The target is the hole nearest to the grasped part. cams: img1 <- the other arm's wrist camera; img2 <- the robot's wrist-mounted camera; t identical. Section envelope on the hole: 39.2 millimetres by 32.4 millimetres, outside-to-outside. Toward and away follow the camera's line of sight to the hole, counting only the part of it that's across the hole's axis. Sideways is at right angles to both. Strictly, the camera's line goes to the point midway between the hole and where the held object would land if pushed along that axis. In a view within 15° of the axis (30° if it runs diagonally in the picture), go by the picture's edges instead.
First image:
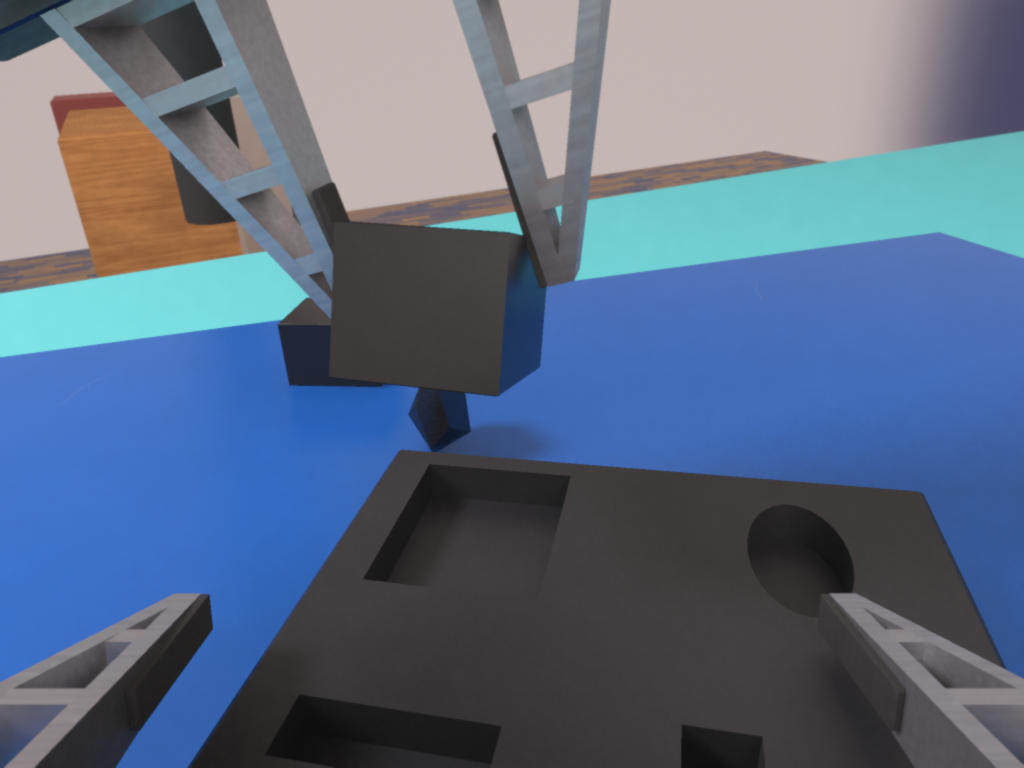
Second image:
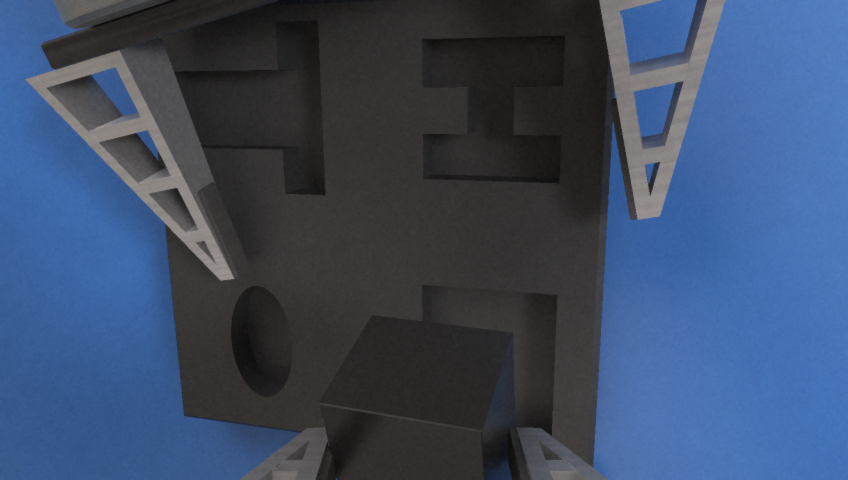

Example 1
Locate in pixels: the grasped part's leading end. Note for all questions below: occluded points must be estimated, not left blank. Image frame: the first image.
(445, 372)

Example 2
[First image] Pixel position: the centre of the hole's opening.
(476, 522)

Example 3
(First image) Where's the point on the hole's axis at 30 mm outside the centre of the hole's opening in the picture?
(466, 389)

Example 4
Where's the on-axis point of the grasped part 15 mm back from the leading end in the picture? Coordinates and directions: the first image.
(451, 280)

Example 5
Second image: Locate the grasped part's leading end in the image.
(447, 391)

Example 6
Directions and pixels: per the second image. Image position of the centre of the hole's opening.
(486, 366)

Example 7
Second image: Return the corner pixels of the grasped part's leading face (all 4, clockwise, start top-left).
(372, 314), (513, 331), (516, 464), (392, 441)

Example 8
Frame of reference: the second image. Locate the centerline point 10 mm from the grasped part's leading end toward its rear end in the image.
(431, 431)

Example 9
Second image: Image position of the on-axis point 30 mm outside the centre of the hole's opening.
(459, 426)

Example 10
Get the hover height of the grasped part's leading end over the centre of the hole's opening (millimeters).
38.9

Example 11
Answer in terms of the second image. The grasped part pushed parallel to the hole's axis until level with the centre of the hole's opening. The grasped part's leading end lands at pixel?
(485, 320)

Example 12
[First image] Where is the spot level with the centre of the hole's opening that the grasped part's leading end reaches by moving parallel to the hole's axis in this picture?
(462, 561)

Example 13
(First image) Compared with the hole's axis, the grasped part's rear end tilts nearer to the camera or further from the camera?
further

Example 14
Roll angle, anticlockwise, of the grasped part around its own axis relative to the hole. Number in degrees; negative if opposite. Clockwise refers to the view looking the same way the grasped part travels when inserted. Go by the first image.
0

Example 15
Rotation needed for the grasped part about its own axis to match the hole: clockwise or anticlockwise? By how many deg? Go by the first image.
0°

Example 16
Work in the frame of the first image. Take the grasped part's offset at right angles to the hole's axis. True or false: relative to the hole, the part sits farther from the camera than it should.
False

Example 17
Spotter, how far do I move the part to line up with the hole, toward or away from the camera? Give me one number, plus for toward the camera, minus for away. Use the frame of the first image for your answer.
-11.3 mm

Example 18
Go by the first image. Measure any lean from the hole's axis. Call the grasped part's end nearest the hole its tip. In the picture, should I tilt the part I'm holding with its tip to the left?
No

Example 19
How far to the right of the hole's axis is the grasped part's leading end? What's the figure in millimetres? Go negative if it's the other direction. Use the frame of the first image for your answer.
-3.2

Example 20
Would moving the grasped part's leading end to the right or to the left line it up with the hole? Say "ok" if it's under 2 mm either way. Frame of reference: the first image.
right
